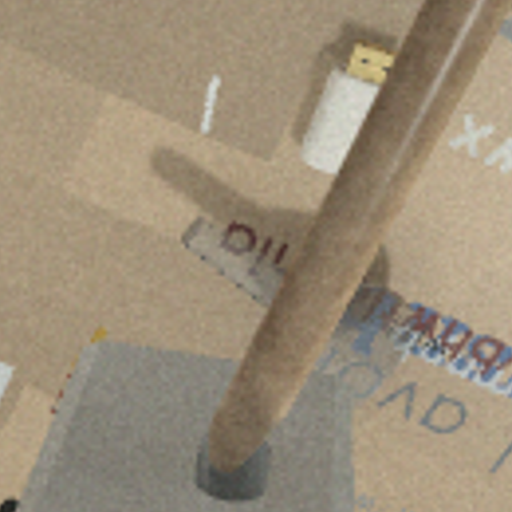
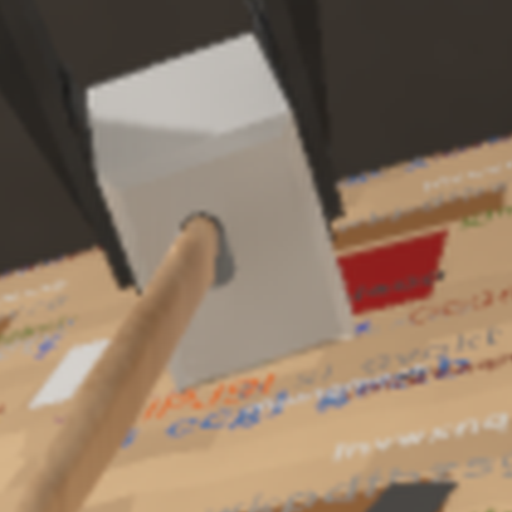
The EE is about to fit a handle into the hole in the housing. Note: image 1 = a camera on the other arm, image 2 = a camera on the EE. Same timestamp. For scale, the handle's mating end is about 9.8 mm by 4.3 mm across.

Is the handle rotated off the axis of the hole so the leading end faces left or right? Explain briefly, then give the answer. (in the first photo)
Leading end at (232, 450)
30 mm back along its center line: (391, 150)
If it were straight, that would be at (284, 95)
The difference has a component of 111.0 px right
At about 14.3 px/mm, that's 111.0 / 14.3 = 7.8 mm
Its tail end leans asin(7.8 / 30) = 15° that way, so its leading end points left
Final answer: left
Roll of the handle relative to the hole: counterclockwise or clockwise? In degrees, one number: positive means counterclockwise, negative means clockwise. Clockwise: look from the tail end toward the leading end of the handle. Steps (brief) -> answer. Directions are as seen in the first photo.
Across its leading end, its midline runs from (218, 441) to (245, 459)
Matched to the hole, that would run from (217, 444) to (246, 455)
So it's rolled about 20° clockwise
Final answer: -20
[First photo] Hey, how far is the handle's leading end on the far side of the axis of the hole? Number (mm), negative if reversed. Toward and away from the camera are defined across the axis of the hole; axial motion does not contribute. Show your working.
The first photo: leading end at (232, 450), hole at (233, 463)
The second photo: leading end at (205, 242), hole at (207, 251)
Let g be the gap along the axis, d the offset away from the first photo's camera, and s the offset to the right in the first photo
s ≈ -0.3 mm
In the first photo it looks 1.0 mm out along the axis: 0.85 g + 0.53 d = 1.0
In the second photo it looks -1.1 mm out along the axis: 0.42 g + 0.91 d + 0.07 s = -1.1
Solving: g = 2.7 mm, d = -2.4 mm
Final answer: -2.4
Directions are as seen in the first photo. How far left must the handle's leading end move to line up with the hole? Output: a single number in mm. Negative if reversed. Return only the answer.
-0.3
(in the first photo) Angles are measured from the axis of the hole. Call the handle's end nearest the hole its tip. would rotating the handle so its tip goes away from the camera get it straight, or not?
no
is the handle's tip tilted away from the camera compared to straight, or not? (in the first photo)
yes
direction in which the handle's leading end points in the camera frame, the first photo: [-0.35, 0.70, 0.63]
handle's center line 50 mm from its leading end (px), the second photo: (113, 398)
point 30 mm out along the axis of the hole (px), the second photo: (233, 354)
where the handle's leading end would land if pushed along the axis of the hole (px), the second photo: (203, 234)
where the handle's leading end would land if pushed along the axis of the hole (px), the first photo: (227, 478)
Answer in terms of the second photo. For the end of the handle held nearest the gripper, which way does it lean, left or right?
left
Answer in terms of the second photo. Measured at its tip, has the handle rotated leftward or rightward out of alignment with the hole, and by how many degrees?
Rightward, 16°
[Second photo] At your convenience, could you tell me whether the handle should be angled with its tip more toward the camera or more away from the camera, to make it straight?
Toward
